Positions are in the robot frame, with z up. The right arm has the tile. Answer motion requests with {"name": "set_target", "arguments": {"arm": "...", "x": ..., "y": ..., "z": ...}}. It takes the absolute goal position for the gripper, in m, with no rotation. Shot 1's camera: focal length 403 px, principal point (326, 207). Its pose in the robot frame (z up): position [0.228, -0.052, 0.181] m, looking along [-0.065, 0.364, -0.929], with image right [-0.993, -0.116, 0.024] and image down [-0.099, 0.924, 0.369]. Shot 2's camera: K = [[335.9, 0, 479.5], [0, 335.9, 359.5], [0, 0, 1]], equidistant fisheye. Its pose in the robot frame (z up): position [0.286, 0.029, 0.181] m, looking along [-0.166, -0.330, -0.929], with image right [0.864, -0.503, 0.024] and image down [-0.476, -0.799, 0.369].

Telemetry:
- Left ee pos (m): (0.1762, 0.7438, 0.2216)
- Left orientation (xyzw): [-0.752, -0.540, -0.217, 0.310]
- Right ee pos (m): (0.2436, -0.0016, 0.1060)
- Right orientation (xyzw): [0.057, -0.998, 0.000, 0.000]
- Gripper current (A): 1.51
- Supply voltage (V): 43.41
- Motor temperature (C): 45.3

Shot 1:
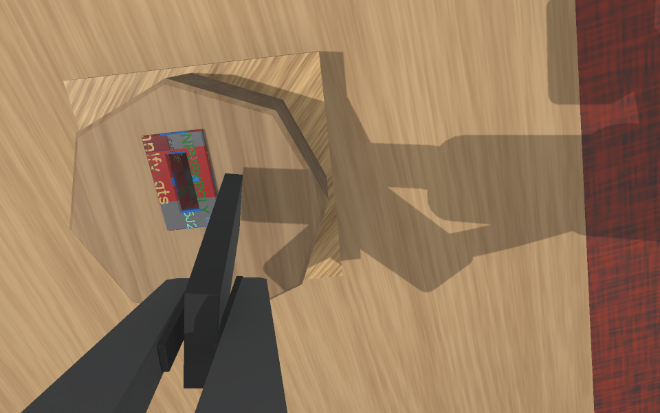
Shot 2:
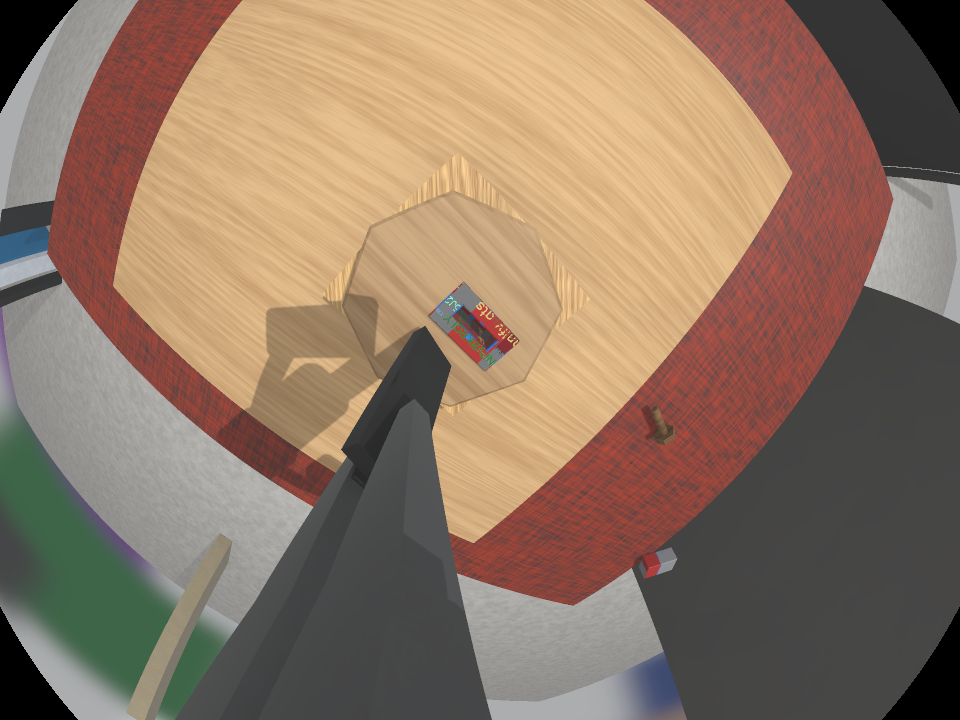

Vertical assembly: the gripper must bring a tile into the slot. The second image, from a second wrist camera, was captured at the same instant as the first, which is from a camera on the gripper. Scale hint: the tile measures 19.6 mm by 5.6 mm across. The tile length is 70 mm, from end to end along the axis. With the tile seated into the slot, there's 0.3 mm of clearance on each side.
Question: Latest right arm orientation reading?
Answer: [0.057, -0.998, 0.000, 0.000]
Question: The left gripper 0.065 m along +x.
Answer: {"name": "set_target", "arguments": {"arm": "left", "x": 0.2412, "y": 0.7438, "z": 0.2216}}
